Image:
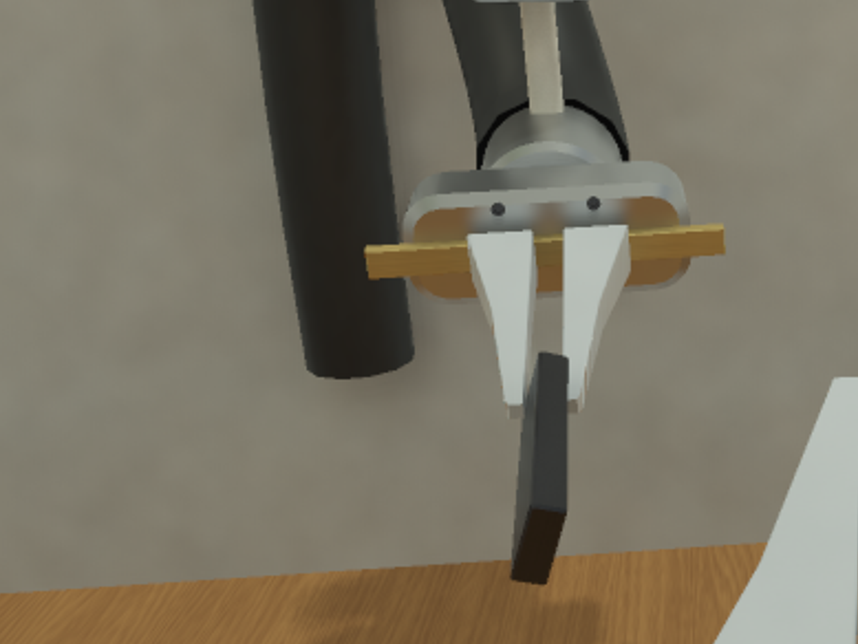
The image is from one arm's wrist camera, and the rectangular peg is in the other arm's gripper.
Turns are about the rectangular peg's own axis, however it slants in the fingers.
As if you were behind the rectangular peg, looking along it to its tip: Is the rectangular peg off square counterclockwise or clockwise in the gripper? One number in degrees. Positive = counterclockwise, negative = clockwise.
19
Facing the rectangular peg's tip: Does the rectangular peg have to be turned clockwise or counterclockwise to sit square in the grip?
Counterclockwise
